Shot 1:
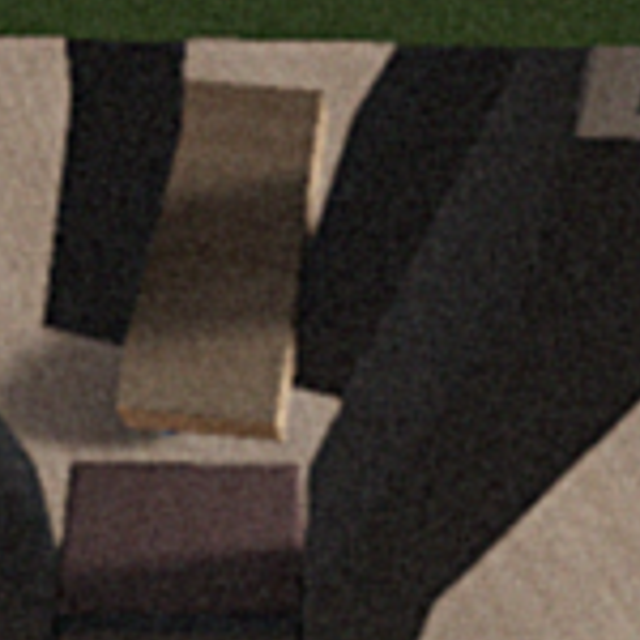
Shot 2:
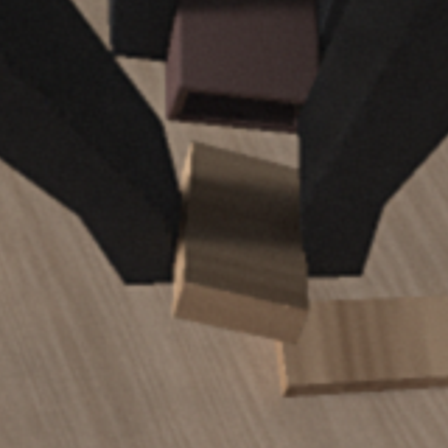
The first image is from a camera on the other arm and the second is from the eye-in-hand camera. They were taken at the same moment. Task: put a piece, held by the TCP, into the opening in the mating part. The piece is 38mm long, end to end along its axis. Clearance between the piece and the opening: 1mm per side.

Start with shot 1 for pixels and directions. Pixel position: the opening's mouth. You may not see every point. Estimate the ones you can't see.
[186, 507]
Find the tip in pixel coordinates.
[200, 425]
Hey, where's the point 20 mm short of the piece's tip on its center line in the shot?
[225, 250]
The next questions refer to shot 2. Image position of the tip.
[240, 170]
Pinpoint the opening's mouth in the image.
[243, 112]
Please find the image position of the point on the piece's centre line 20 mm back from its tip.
[240, 240]
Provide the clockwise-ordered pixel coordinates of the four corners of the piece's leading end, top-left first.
[191, 139], [298, 168], [287, 199], [182, 172]
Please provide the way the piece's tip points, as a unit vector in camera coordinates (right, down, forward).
[-0.11, -0.62, 0.78]
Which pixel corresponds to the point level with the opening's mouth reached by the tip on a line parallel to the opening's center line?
[238, 106]
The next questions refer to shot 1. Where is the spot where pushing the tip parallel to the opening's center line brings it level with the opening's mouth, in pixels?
[198, 493]
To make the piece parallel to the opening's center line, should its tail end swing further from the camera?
yes
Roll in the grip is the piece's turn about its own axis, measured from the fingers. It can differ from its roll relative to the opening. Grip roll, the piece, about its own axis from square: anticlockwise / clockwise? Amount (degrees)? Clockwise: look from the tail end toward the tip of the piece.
19° clockwise
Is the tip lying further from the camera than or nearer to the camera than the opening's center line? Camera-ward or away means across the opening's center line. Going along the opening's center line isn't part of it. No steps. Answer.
nearer
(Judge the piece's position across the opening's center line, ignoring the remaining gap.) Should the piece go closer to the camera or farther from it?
Farther
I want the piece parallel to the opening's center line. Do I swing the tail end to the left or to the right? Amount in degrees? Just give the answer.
6° left
